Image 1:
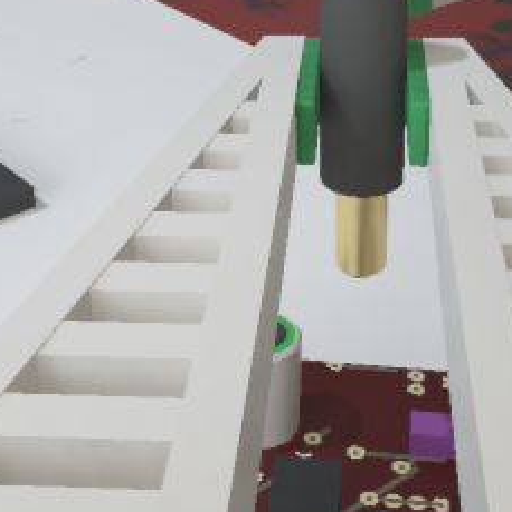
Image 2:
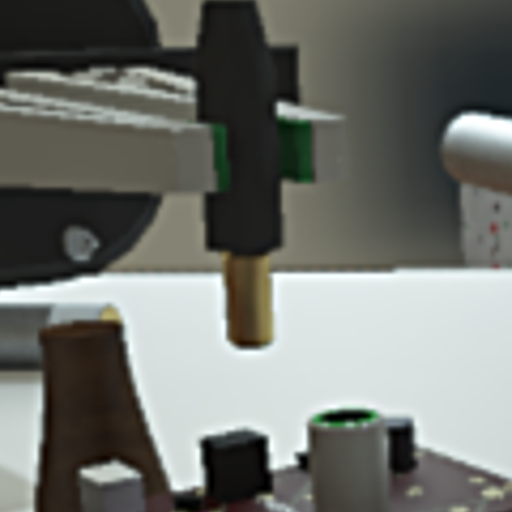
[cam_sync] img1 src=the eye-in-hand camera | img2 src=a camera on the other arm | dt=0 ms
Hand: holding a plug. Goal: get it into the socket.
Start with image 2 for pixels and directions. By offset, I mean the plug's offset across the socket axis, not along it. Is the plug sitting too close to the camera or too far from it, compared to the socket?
Too close

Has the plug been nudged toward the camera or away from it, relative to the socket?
Toward it

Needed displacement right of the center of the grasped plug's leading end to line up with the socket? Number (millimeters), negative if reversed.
10.0

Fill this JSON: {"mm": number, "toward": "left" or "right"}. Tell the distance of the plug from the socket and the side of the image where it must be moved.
{"mm": 10.0, "toward": "right"}
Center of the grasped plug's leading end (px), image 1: (360, 268)
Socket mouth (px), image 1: (259, 333)
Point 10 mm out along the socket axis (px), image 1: (261, 256)
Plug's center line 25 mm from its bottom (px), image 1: (363, 51)
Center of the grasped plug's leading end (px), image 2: (251, 346)
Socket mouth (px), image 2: (345, 416)
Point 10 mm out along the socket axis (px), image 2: (339, 333)
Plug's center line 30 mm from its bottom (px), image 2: (233, 67)
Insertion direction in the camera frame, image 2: [0.04, 0.93, 0.36]
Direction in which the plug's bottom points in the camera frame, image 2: [0.01, 0.94, 0.34]
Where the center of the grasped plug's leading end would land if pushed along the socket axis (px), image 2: (260, 432)
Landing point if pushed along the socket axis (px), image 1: (356, 346)
